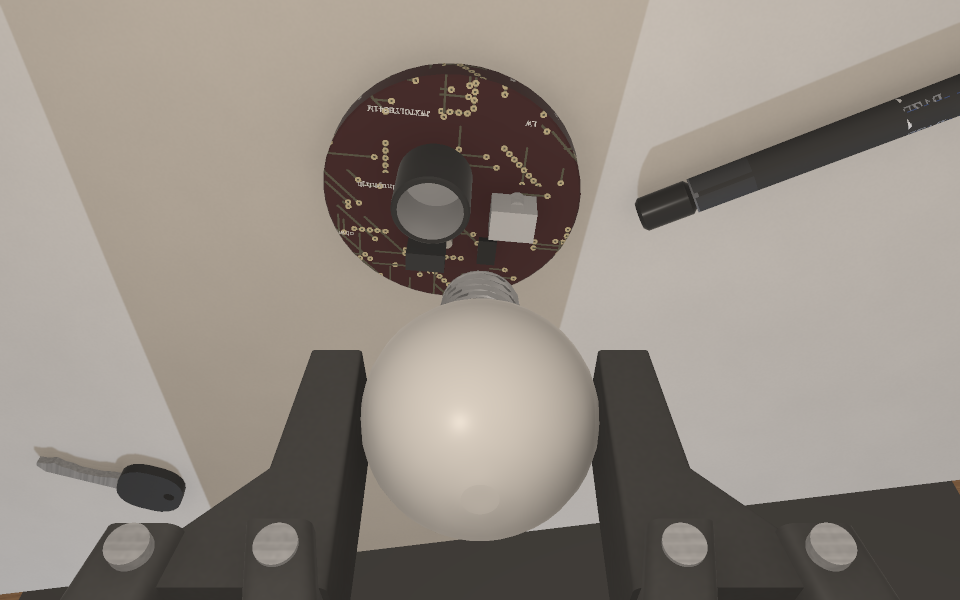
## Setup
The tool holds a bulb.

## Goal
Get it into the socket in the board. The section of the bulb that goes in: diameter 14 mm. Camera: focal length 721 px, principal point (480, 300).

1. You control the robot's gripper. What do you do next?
Swing the bulb's back end 12.7 degrees away from the camera, pivoting on its leading end. Shift the bulb 11 mm left and 7 mm away from the camera. Then push it straight in.
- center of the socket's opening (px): (430, 212)
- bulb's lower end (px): (479, 304)
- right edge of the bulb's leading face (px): (517, 307)
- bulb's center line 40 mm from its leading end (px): (480, 453)
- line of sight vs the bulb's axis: 28.0 degrees
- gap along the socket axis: 38 mm
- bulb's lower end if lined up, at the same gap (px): (414, 328)
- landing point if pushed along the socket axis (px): (484, 189)
